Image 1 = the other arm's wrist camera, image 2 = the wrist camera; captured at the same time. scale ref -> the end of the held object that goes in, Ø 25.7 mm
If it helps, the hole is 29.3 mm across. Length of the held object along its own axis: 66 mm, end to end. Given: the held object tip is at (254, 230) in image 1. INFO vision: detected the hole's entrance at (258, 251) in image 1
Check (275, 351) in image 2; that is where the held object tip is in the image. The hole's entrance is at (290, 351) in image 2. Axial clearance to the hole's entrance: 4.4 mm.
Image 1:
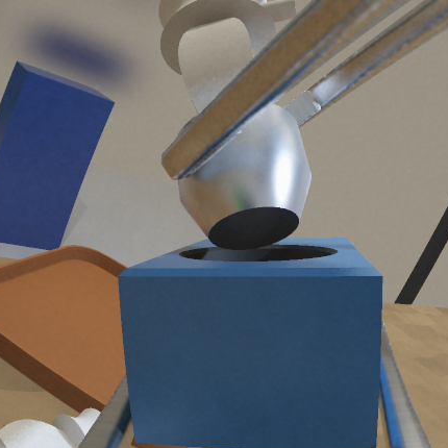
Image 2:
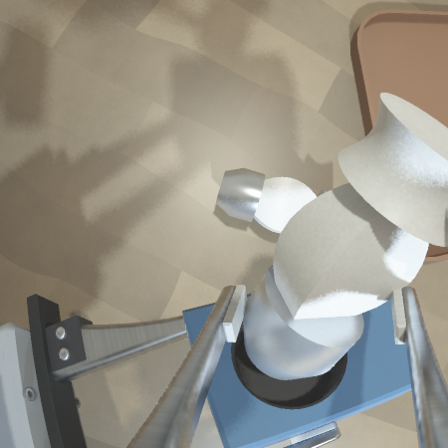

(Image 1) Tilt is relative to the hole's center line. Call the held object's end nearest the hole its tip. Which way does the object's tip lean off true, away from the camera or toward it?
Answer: Toward
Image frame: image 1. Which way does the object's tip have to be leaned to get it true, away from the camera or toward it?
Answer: Away
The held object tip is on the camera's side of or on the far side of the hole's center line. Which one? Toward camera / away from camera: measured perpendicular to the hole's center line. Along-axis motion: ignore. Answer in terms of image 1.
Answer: camera's side
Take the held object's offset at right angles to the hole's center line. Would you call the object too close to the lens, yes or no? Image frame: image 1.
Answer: Yes
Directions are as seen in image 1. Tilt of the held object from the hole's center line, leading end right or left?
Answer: right
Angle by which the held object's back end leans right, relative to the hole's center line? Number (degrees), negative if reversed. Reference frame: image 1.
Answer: -9.4
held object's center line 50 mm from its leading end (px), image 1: (219, 46)
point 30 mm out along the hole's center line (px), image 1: (256, 97)
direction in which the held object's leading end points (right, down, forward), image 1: [0.21, 0.90, -0.38]
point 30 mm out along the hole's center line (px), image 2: (310, 312)
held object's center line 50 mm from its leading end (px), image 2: (394, 201)
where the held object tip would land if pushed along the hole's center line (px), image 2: (273, 355)
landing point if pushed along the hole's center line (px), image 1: (254, 254)
